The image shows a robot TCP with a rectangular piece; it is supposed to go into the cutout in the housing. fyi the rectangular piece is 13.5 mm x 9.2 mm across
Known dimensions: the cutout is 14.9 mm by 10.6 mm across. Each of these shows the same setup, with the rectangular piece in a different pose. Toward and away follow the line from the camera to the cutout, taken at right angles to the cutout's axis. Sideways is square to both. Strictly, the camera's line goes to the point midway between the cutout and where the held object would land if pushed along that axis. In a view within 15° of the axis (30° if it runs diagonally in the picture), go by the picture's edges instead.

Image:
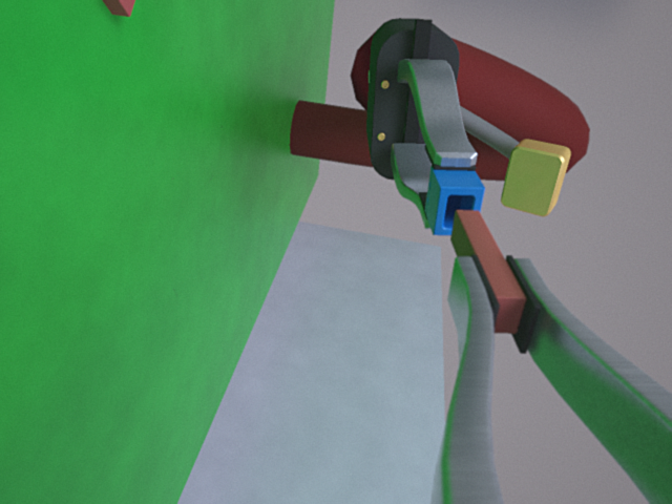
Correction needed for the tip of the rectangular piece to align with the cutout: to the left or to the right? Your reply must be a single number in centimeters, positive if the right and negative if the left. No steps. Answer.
0.00
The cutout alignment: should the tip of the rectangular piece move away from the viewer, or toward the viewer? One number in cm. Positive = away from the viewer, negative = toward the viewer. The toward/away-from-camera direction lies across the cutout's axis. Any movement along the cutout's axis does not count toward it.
0.00
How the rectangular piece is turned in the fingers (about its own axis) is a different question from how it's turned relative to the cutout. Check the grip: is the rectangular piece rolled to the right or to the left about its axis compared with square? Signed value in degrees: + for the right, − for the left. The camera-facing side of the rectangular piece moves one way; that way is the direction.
0
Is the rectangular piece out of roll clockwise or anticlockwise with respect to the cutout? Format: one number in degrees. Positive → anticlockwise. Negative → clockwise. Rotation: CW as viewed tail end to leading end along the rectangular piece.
0
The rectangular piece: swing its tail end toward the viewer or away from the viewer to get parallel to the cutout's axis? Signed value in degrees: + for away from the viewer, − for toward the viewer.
0
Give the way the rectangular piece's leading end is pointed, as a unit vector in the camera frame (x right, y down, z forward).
[0.01, -0.53, 0.85]

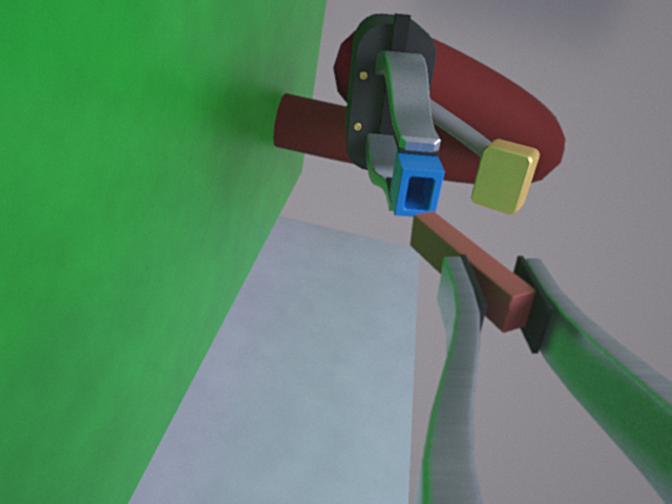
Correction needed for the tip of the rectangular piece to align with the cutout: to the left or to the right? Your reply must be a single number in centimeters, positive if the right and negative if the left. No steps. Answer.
+0.30
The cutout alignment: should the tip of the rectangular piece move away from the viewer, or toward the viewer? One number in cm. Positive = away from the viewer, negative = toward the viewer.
-0.13
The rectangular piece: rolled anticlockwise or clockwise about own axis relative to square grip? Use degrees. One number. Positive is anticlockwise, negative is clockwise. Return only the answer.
0
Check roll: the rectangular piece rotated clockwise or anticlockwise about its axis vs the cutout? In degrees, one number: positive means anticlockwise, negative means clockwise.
+4
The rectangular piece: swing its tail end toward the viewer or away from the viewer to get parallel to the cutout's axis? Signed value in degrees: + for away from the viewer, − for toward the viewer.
-9
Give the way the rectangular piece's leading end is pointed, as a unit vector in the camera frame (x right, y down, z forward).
[-0.39, -0.49, 0.78]
